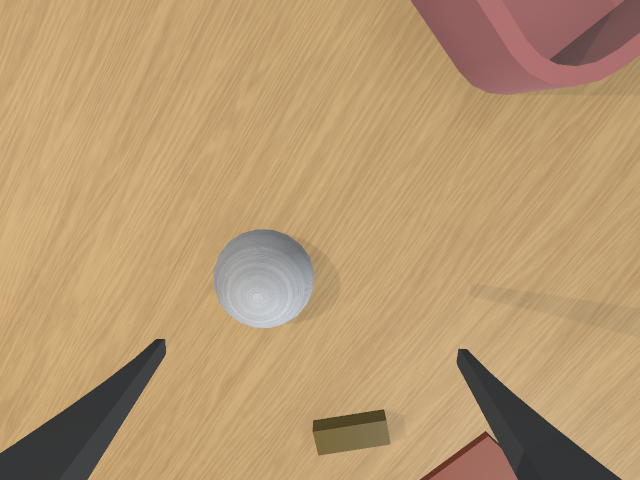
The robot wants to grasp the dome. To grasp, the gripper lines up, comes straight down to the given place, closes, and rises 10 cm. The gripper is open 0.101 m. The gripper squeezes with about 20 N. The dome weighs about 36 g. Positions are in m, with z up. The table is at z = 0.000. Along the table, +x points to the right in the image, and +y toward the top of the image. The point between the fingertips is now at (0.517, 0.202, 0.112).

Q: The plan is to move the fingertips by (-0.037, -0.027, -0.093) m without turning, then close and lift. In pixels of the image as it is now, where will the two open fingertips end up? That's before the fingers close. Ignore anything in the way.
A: (163, 303) and (337, 308)

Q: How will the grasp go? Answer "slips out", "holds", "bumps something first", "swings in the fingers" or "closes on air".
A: slips out
